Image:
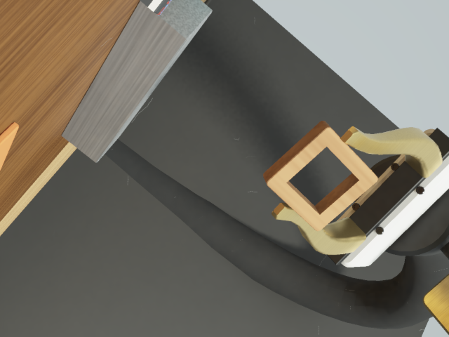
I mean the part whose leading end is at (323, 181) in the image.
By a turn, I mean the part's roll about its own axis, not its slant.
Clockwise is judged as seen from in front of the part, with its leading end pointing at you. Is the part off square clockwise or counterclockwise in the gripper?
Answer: clockwise

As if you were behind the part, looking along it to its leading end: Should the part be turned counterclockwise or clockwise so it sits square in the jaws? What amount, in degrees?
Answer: clockwise, 6°

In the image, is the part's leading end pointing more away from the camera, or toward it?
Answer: toward

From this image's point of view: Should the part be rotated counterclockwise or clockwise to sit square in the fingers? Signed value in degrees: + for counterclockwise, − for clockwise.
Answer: 6
